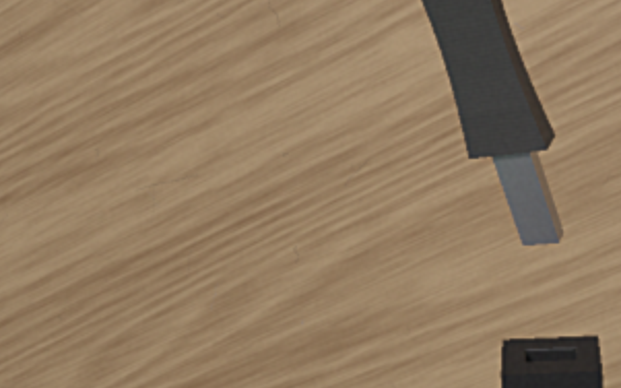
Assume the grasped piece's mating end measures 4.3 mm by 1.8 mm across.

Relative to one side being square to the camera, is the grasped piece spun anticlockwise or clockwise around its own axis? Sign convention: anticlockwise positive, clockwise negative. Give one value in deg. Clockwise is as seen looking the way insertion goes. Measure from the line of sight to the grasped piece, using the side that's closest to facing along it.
-27
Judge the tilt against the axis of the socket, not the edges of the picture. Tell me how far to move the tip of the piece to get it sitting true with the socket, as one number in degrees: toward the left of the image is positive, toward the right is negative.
14°
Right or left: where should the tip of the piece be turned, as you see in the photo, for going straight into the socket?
left
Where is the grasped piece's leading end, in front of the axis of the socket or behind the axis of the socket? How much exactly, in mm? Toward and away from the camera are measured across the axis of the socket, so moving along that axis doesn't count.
21.1 mm behind
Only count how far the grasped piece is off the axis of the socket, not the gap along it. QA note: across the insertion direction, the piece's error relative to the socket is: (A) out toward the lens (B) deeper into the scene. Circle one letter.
B
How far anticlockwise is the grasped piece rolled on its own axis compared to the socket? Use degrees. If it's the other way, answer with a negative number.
-19
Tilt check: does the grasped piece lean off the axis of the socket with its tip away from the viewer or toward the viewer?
Away
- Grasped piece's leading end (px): (543, 240)
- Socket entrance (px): (551, 354)
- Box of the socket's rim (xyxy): [525, 347, 576, 361]
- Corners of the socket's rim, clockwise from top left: (525, 350), (575, 347), (576, 359), (525, 361)
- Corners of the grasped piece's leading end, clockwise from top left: (527, 236), (564, 233), (559, 243), (522, 246)
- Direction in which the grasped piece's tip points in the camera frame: [0.28, 0.88, 0.39]
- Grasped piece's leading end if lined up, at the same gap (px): (550, 336)
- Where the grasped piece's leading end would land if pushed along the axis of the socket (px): (544, 255)
